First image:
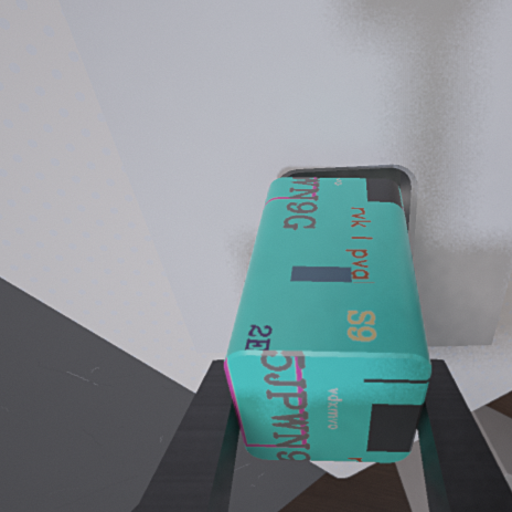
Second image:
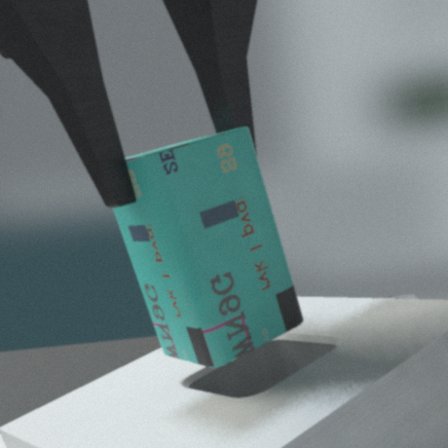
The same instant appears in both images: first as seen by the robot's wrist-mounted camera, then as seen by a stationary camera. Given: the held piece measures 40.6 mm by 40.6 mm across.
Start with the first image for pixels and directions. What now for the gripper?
Twist the held piece 4° anticlockwise, as seen from its back end. Shift the held piece 4.5 mm to the right and 5.6 mm away from the viewer. Then guide it straight in.

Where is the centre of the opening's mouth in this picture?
[347, 232]

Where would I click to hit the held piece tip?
[333, 235]

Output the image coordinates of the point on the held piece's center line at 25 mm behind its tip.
[332, 283]

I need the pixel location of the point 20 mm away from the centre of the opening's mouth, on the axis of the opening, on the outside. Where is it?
[347, 265]

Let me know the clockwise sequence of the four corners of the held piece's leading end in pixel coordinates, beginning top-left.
[268, 178], [400, 179], [387, 282], [279, 281]

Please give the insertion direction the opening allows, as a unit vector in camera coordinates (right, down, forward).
[0.02, -0.69, 0.72]

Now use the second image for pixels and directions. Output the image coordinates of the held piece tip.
[234, 338]

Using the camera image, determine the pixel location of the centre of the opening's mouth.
[261, 361]

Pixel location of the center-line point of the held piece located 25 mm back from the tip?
[213, 273]

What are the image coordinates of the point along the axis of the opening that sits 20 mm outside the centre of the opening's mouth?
[245, 310]

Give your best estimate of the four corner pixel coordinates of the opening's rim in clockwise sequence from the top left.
[179, 383], [269, 333], [344, 340], [250, 397]

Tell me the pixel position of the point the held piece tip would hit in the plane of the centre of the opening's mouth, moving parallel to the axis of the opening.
[243, 365]

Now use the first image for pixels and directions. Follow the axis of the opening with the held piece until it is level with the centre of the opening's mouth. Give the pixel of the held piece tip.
[334, 218]
